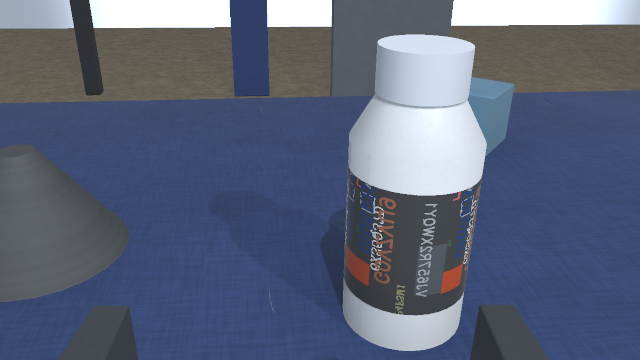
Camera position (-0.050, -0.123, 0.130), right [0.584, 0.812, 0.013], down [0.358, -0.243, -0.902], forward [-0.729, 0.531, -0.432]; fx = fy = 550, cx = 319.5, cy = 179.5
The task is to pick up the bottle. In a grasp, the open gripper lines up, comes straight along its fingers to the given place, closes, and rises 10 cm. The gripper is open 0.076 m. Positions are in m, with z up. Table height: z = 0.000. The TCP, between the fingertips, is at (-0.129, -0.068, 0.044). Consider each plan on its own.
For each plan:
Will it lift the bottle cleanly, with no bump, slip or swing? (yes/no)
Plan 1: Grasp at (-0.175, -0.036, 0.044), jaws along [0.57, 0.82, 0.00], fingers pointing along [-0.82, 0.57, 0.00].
no
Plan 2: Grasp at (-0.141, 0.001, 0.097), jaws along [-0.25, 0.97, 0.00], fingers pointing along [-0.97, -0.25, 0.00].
no
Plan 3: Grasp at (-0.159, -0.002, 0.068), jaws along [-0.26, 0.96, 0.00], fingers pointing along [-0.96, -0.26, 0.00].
yes
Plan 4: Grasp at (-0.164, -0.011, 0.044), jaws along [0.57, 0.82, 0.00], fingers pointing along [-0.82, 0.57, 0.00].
yes
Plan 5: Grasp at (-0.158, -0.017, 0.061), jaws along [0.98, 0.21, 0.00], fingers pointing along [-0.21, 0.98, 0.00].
no
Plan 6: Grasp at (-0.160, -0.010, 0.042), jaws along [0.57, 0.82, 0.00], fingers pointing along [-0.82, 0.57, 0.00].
yes
